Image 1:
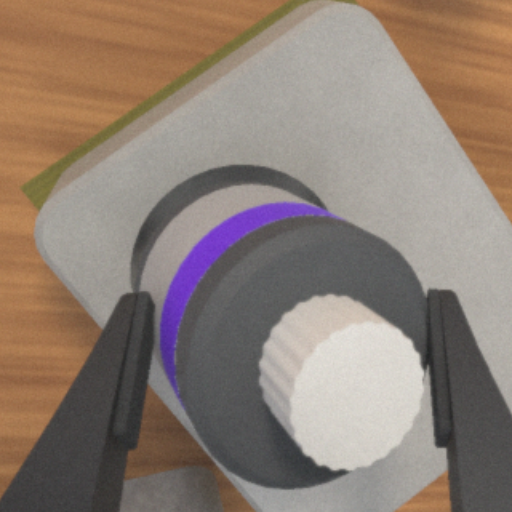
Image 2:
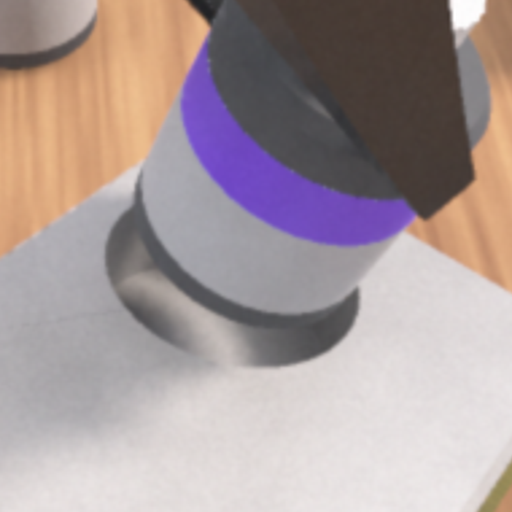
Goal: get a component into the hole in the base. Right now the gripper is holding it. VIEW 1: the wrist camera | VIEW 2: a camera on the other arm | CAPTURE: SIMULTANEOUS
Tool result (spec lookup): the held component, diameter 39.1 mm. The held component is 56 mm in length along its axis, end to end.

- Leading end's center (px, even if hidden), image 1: (234, 278)
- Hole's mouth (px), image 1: (239, 267)
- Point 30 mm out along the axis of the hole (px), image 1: (252, 333)
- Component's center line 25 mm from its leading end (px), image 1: (278, 319)
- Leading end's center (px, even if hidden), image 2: (243, 232)
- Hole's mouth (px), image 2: (233, 269)
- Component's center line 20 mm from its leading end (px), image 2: (294, 154)
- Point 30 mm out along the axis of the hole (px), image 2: (278, 123)
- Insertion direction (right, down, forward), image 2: [-0.17, 0.69, 0.70]
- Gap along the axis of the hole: 7.0 mm
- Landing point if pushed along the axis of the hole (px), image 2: (233, 263)
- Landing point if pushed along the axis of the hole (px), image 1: (231, 264)
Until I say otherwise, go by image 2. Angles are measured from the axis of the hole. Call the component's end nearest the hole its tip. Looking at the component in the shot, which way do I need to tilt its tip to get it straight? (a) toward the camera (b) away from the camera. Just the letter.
a
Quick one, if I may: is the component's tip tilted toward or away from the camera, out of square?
Away
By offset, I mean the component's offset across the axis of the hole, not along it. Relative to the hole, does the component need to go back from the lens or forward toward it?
Forward toward the lens, 1.6 mm.
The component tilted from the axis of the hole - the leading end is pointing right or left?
Left
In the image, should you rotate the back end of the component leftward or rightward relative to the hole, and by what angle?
Leftward, 11°
